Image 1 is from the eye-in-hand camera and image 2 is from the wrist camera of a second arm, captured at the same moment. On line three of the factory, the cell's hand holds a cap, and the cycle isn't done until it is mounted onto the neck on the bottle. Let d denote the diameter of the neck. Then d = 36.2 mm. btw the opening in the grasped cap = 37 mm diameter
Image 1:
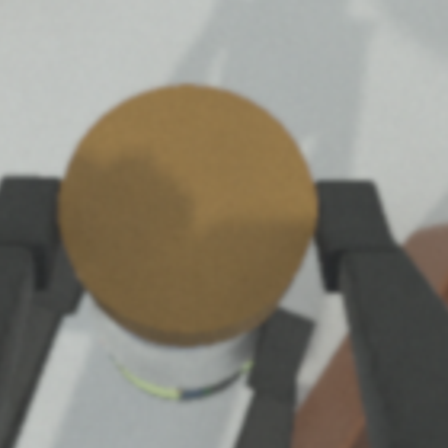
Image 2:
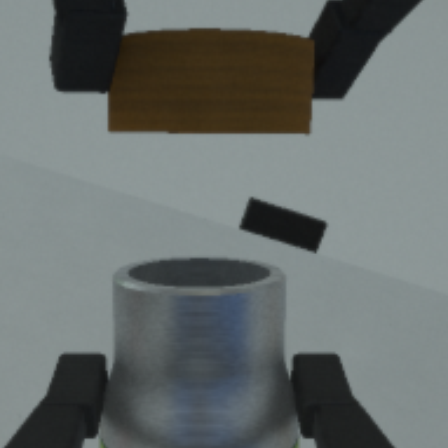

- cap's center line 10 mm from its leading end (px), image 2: [209, 80]
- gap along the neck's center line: 28 mm
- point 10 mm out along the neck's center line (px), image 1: [180, 246]

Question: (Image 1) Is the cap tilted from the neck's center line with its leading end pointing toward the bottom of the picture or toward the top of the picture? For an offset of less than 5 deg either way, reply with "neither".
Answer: neither
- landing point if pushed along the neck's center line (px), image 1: [188, 266]
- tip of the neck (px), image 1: [180, 258]

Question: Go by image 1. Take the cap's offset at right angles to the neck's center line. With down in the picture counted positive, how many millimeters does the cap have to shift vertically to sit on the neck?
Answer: -2 mm

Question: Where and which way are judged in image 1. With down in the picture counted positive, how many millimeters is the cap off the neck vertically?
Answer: 2 mm
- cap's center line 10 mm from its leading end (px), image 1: [187, 213]
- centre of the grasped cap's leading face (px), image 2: [209, 133]
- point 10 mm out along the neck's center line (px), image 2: [199, 223]

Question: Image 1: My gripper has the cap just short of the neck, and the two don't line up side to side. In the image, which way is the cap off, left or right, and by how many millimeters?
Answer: Right, 1 mm
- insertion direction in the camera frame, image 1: [0.00, 0.39, 0.92]
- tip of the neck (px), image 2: [199, 271]
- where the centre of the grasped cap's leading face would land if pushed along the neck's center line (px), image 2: [208, 272]
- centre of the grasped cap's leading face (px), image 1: [187, 229]
